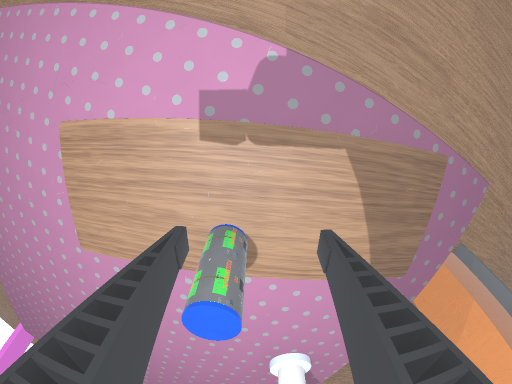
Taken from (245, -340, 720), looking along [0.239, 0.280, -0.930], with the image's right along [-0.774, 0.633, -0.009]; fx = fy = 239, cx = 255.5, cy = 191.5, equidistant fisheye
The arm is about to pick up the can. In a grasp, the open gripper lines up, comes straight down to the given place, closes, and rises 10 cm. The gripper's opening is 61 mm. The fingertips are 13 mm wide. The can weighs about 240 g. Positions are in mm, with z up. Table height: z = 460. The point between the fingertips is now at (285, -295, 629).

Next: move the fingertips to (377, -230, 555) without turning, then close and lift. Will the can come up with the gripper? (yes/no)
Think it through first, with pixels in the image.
Open fingertips: (193, 289) and (255, 292)
Their height above the table: 95 mm
Way in: a finger hits the can at (184, 323).
Answer: no

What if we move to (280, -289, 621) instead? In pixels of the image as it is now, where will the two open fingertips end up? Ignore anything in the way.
(206, 233) and (327, 235)

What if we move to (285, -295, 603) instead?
(199, 213) and (308, 216)

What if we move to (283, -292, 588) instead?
(209, 204) and (308, 206)

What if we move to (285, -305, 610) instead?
(182, 205) and (299, 208)

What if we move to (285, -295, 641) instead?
(180, 254) and (324, 257)

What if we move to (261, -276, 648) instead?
(251, 264) and (392, 259)

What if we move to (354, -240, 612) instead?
(187, 320) and (269, 325)

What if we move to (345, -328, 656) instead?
(59, 276) and (161, 299)
